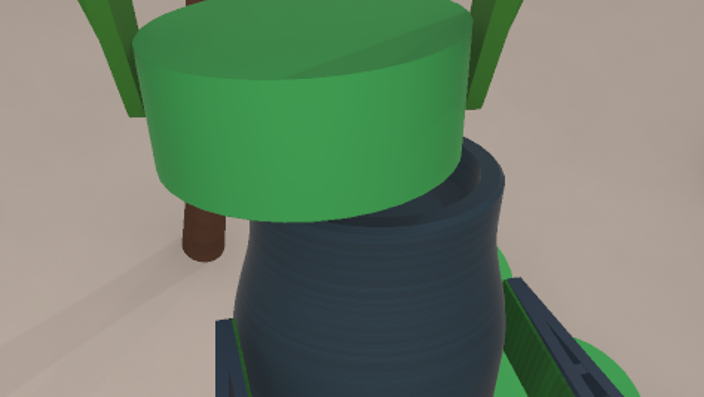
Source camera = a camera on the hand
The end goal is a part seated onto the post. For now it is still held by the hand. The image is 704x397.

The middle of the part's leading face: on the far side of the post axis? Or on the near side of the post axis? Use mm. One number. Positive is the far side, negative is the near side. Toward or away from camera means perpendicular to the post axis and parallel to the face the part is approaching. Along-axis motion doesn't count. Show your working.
Leading end at (307, 150), post at (374, 166)
Gap along the axis ≈ 7.6 mm
Pushed straight on, it lands at (307, 188)
Its miss has a component of 22.1 px to the near side
Scale that way ≈ 2.29 px/mm
Offset = 22.1 / 2.29 = 9.7 mm
So: -9.7
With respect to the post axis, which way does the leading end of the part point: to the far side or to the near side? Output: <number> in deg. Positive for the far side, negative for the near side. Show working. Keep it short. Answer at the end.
If it were straight, the part would be seen about 67° from end-on
It's seen about 67° from end-on
Its rear end leans 67 - 67 = 0°
So: 0
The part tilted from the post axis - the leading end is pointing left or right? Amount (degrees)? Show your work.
Leading end at (307, 150)
20 mm back along its center line: (301, 34)
If it were straight, that would be at (305, 34)
The difference has a component of 4.3 px left
At about 6.05 px/mm, that's 4.3 / 6.05 = 0.7 mm
Its rear end leans asin(0.7 / 20) = 2° that way, so its leading end points right
So: Right, 2°
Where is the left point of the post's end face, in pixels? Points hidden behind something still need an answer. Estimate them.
(252, 166)
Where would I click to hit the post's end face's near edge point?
(378, 227)
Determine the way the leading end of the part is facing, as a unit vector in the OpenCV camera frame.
[0.06, 0.78, 0.63]
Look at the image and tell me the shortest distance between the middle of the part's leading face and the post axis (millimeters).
16.0 mm
